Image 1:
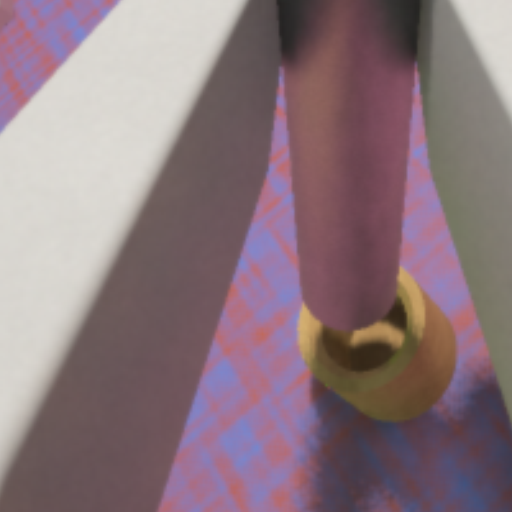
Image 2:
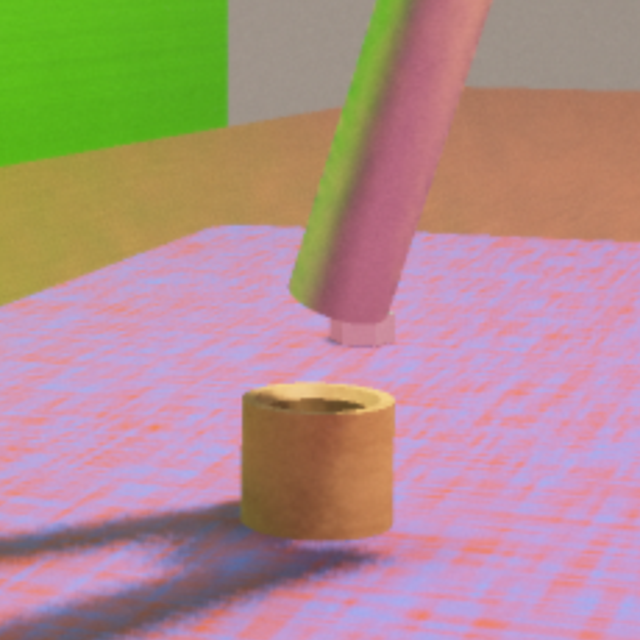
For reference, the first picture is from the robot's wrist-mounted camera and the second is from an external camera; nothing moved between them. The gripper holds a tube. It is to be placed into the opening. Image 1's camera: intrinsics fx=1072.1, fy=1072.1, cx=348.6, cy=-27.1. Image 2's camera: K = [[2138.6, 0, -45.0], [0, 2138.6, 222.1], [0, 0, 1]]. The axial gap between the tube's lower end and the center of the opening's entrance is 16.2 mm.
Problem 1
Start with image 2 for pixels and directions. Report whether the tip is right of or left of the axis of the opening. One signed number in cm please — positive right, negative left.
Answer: 0.30

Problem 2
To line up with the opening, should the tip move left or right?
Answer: Left

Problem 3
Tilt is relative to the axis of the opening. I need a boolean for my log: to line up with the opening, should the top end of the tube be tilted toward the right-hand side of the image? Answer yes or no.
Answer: no

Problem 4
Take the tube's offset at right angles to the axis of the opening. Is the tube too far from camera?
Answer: No

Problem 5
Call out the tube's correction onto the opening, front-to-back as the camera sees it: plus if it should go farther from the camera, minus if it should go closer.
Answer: +2.8 mm

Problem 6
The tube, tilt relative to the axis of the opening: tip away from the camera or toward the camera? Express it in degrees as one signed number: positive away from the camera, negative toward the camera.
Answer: 14

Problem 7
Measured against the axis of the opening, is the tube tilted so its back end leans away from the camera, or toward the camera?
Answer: Toward
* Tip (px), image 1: (349, 283)
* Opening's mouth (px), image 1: (360, 321)
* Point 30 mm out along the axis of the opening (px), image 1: (292, 259)
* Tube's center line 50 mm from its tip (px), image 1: (349, 115)
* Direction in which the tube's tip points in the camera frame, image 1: [0.00, 0.65, 0.76]
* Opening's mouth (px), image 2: (317, 398)
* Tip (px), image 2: (338, 299)
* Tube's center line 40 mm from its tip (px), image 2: (414, 60)
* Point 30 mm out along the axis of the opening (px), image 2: (318, 208)
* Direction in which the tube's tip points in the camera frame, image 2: [-0.21, 0.89, 0.40]
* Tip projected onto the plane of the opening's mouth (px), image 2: (337, 402)
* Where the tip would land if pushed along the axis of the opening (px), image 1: (382, 315)

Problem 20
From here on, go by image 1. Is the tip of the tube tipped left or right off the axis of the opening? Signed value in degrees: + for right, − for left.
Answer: -21
